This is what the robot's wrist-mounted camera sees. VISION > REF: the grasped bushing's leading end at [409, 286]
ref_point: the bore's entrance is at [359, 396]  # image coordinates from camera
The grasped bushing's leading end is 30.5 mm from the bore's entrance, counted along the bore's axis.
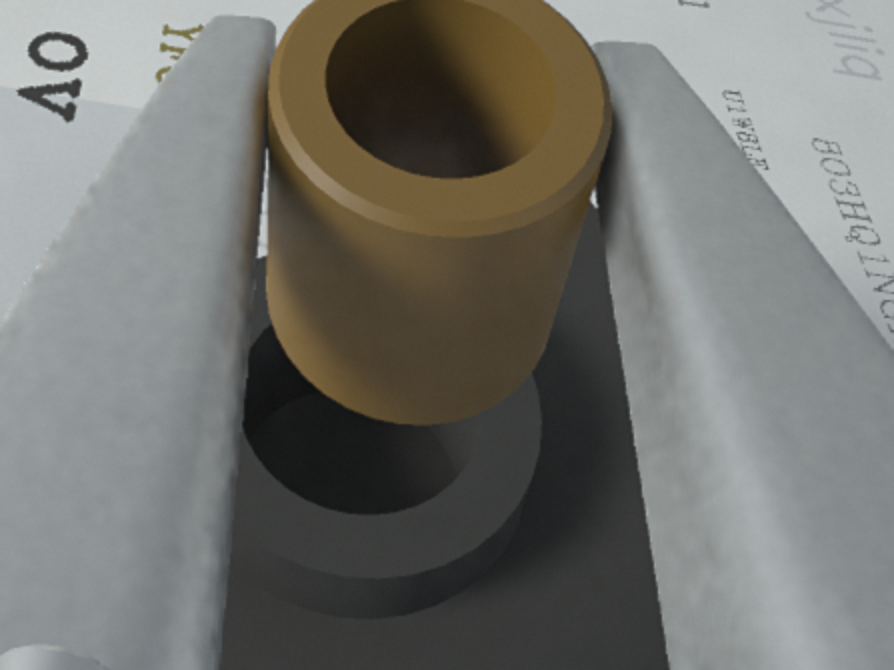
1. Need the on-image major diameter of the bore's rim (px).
246
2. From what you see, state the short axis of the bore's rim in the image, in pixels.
217
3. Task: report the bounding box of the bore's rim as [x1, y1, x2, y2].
[237, 294, 481, 515]
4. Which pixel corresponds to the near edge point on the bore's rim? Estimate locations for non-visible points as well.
[342, 512]
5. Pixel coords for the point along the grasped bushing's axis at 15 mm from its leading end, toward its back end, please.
[424, 184]
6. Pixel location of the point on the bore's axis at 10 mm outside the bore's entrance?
[366, 339]
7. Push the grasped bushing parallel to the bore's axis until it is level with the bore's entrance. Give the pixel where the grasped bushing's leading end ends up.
[380, 476]
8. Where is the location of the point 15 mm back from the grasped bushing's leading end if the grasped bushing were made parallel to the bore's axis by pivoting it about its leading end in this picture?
[427, 167]
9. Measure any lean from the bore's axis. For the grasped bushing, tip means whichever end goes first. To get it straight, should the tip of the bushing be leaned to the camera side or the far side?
Lean it 6° to the camera side.
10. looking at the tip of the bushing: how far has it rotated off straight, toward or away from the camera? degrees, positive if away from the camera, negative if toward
+6°
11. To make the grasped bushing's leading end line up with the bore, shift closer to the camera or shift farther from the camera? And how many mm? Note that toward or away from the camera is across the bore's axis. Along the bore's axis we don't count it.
8.2 mm farther
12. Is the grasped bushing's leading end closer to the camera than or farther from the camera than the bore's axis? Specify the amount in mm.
8.2 mm closer
